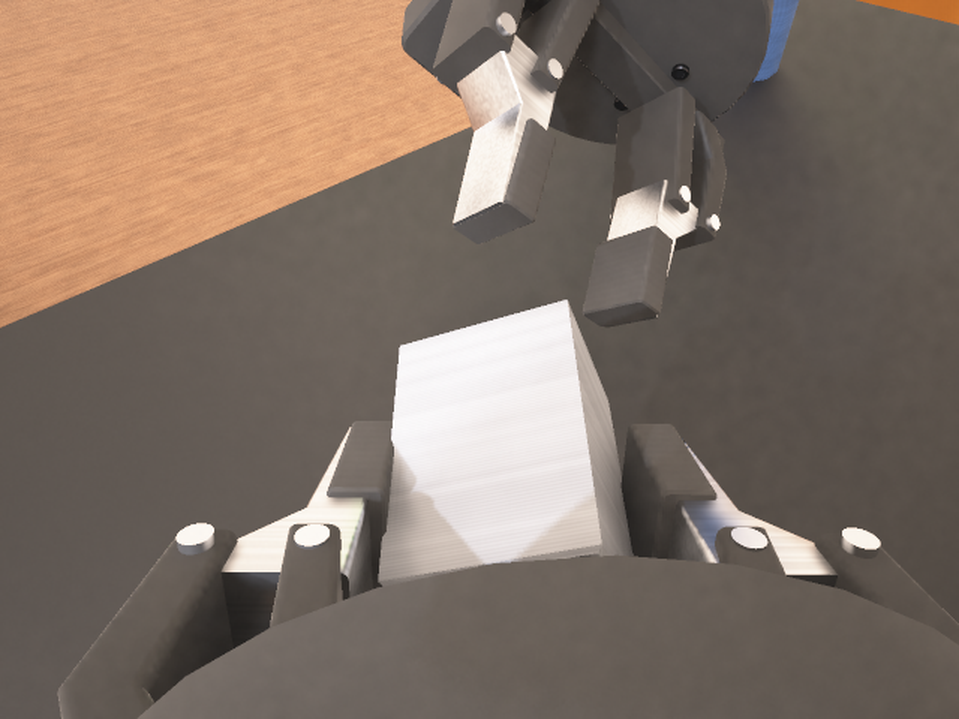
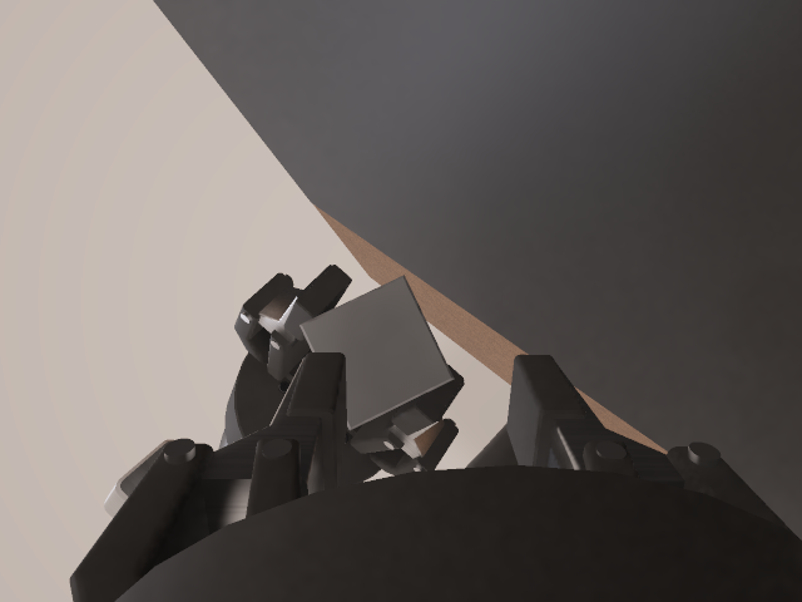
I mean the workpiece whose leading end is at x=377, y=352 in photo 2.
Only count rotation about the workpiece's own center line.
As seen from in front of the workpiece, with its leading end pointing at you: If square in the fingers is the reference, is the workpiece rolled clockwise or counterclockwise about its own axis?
clockwise
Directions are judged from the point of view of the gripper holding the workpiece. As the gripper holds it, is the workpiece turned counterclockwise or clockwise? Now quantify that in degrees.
23° counterclockwise
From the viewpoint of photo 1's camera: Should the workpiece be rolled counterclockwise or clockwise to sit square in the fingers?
clockwise
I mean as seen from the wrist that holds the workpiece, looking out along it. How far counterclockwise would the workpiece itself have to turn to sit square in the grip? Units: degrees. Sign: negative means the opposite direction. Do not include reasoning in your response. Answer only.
-23
